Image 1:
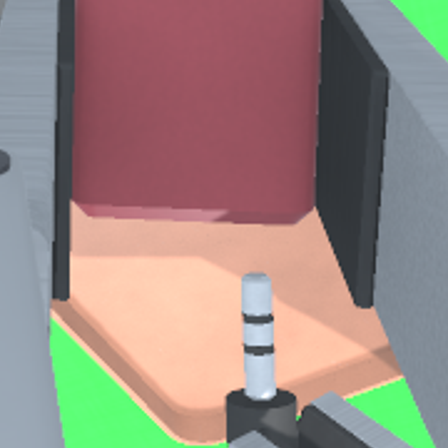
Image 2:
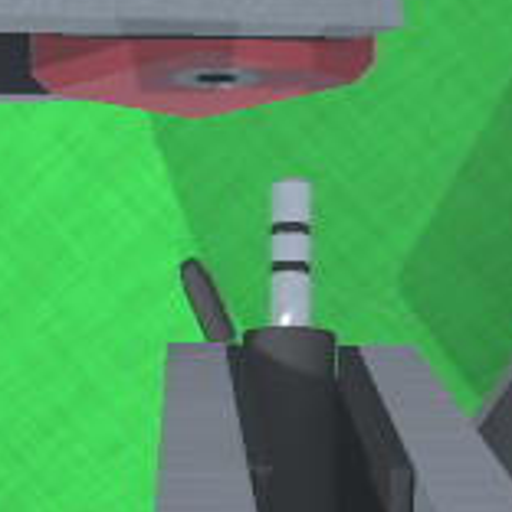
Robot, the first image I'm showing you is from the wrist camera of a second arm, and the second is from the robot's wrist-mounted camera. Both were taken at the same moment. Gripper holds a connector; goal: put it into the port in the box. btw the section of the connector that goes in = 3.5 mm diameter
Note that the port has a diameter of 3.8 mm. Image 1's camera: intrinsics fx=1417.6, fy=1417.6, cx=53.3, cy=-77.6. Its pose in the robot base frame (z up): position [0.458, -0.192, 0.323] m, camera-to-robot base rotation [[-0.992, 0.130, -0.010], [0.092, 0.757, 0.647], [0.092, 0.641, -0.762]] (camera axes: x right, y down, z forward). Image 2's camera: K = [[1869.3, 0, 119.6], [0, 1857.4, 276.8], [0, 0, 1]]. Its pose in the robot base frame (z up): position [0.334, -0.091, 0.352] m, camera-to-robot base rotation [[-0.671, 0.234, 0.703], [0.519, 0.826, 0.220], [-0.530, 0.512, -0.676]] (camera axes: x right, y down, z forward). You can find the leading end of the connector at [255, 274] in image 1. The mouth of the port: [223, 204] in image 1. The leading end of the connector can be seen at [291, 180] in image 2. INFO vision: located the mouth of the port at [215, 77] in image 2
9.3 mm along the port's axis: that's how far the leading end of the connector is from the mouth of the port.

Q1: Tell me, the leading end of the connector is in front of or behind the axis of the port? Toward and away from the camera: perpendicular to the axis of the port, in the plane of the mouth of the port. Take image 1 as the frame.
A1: behind
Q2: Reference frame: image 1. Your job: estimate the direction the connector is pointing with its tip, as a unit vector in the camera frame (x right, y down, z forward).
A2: [-0.04, -1.00, 0.03]
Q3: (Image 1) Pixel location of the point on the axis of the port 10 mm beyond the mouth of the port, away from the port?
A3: [220, 292]
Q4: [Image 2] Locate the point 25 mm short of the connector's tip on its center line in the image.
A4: [288, 460]
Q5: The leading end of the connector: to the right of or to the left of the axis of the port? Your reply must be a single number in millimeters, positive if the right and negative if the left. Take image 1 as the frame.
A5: +3.9
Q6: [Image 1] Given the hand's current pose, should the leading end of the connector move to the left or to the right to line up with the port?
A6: left
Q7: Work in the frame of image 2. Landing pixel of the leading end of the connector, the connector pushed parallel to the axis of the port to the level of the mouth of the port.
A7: [290, 77]
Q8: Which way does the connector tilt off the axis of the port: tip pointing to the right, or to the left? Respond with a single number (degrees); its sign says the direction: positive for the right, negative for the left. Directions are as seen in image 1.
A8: -4
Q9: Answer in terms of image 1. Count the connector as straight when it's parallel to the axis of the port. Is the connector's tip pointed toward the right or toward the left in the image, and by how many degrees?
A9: Toward the left, 4°
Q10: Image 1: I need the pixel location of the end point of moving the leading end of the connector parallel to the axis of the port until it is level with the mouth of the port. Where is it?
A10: [258, 194]
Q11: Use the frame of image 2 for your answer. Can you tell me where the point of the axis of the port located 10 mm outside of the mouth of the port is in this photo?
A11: [215, 187]
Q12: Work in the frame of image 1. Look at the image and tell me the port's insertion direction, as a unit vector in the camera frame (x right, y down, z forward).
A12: [0.03, -1.00, -0.06]
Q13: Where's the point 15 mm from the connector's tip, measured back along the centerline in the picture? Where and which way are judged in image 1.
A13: [261, 406]
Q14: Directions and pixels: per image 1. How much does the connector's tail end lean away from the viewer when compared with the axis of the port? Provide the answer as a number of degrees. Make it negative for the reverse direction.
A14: -4
